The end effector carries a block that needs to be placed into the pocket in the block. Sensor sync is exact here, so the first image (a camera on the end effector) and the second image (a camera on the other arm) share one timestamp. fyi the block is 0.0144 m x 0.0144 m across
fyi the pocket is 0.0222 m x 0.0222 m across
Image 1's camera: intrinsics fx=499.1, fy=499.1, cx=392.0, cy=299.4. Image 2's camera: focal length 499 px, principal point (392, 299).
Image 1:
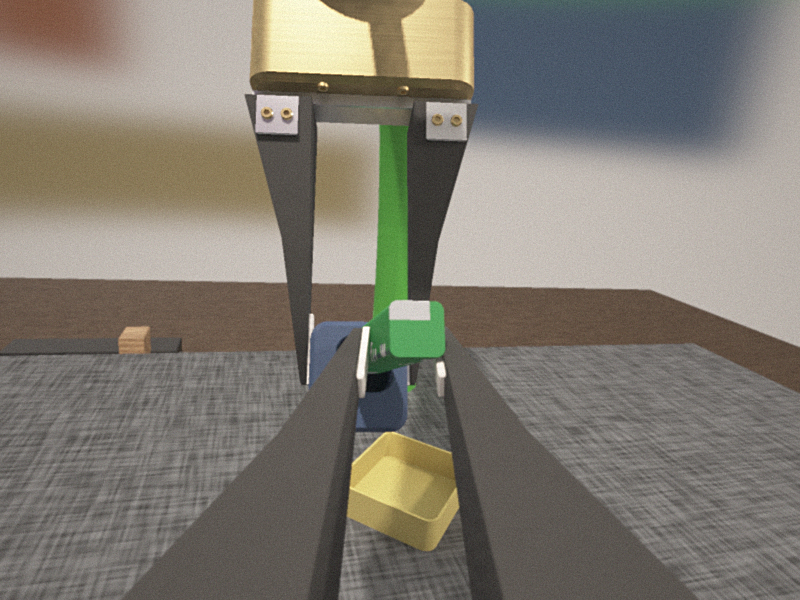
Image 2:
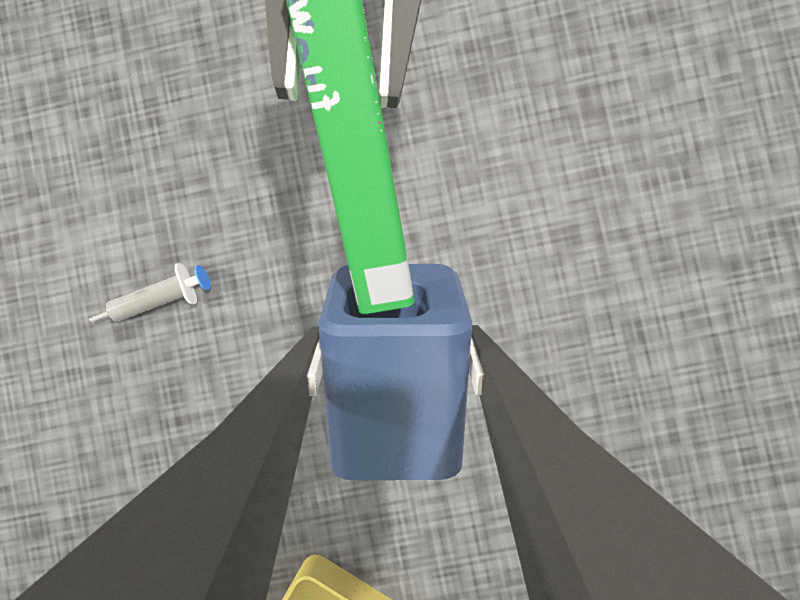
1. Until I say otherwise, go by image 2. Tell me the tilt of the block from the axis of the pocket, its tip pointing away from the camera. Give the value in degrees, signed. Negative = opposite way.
0
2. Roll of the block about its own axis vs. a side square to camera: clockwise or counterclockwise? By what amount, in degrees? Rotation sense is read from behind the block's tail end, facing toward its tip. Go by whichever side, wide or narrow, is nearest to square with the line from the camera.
5° clockwise
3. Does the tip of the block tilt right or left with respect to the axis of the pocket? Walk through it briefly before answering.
Tip at (386, 298)
50 mm back along its center line: (345, 97)
If it were straight, that would be at (383, 93)
The difference has a component of 37.7 px left
At about 4.55 px/mm, that's 37.7 / 4.55 = 8.3 mm
Its tail end leans asin(8.3 / 50) = 10° that way, so its tip points right
Answer: right
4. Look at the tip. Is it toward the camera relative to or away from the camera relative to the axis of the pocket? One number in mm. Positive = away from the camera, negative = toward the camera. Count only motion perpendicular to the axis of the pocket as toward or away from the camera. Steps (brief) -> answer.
Tip at (386, 298), pocket at (386, 297)
Gap along the axis ≈ 1.5 mm
Pushed straight in, it lands at (386, 303)
Its miss has a component of 5.3 px toward the camera
Scale that way ≈ 1.64 px/mm
Offset = 5.3 / 1.64 = 3.2 mm
Answer: -3.2
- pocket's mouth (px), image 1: (364, 363)
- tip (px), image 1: (364, 355)
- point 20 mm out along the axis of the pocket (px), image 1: (365, 360)
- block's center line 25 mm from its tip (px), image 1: (377, 348)
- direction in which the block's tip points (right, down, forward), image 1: [-0.23, 0.19, 0.95]
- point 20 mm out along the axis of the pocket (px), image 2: (385, 226)
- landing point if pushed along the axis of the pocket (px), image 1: (364, 355)
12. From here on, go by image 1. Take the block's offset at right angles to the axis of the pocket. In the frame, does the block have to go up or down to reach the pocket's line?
It has to go down in the frame.
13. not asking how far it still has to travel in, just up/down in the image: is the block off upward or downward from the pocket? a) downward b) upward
b
